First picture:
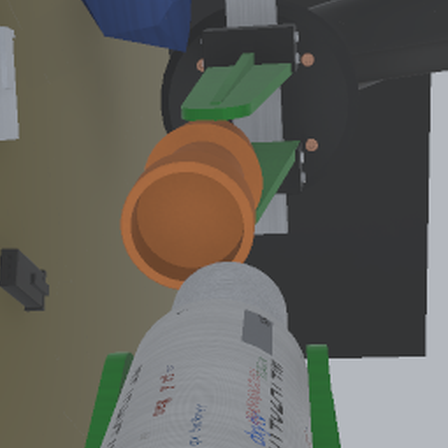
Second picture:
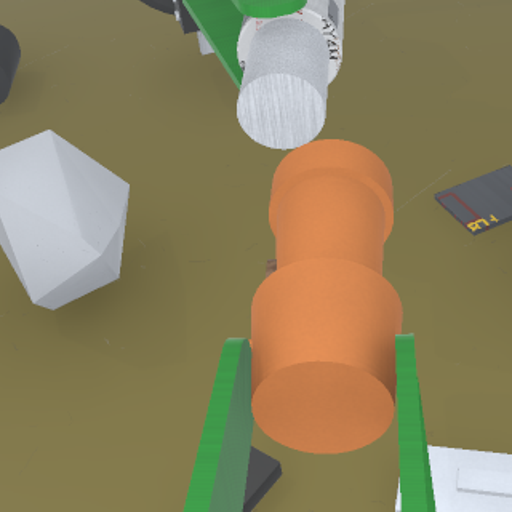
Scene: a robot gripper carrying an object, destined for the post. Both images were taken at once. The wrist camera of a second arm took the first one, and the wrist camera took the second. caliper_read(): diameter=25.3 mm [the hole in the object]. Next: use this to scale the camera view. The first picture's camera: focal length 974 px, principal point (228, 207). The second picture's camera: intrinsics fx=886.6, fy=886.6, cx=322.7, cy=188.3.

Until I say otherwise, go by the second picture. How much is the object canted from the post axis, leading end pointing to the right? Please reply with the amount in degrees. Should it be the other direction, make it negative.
0
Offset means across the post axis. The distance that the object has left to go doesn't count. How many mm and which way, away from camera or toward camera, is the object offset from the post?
7.3 mm away from the camera.
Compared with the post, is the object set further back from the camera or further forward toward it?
Further back
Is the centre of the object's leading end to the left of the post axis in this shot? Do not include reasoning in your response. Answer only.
no
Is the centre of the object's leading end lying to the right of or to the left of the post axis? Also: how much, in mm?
14.9 mm right
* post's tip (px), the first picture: (229, 316)
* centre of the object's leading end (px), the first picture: (187, 227)
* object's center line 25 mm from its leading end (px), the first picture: (196, 199)
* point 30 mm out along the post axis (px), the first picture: (236, 270)
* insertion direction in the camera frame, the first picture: [-0.05, 0.25, -0.97]
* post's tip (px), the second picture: (281, 112)
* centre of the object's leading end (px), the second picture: (332, 188)
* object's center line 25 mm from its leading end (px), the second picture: (329, 255)
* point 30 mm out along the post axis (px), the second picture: (271, 180)
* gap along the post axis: 21.1 mm
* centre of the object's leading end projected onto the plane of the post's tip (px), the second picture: (334, 140)
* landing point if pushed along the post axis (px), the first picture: (177, 255)
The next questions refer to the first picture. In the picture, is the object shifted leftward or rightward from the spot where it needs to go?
It's shifted leftward.
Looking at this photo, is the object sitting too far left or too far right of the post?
It's sitting too far left.
